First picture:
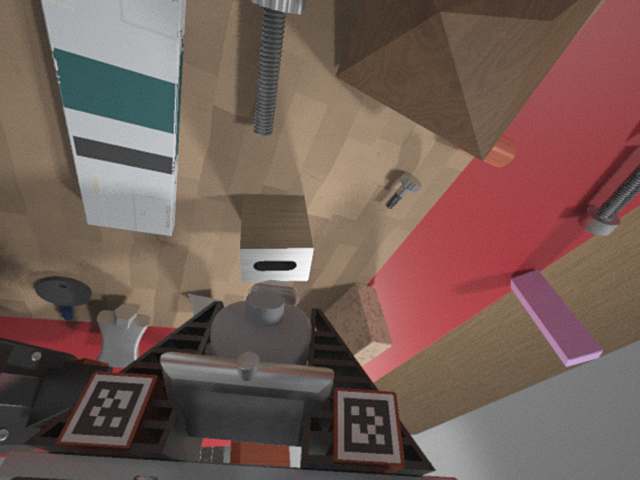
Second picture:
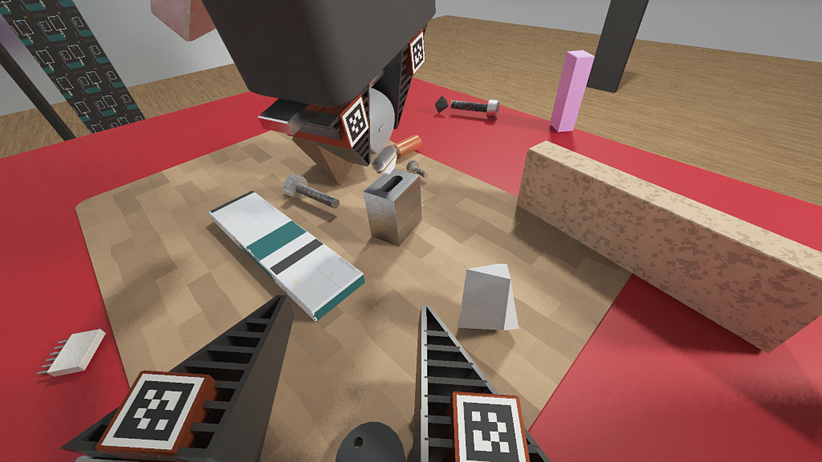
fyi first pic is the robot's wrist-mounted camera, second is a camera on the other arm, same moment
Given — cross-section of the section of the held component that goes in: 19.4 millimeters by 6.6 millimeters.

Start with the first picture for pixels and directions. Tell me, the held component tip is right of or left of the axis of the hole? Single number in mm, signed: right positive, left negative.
0
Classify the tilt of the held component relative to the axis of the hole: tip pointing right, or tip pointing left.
right
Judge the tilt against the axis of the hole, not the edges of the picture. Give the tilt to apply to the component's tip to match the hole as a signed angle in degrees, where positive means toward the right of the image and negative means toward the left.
-10°
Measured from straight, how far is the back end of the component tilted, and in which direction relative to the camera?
16°, toward the camera
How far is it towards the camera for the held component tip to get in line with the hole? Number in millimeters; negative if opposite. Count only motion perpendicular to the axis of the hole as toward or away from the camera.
0
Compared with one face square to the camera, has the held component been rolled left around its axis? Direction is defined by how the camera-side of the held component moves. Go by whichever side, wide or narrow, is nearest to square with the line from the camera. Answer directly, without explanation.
yes
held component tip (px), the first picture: [276, 282]
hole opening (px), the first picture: [275, 265]
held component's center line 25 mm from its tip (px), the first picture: [267, 323]
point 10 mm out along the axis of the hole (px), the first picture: [276, 283]
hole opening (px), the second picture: [391, 183]
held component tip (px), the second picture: [390, 170]
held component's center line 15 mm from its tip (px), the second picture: [380, 151]
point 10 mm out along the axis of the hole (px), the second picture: [390, 170]
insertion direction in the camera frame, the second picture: [0.06, 0.74, 0.67]
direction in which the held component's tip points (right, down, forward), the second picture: [0.38, 0.66, 0.64]
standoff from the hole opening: 10 mm
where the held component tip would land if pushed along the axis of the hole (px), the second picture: [392, 183]
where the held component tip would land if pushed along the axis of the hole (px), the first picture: [276, 266]
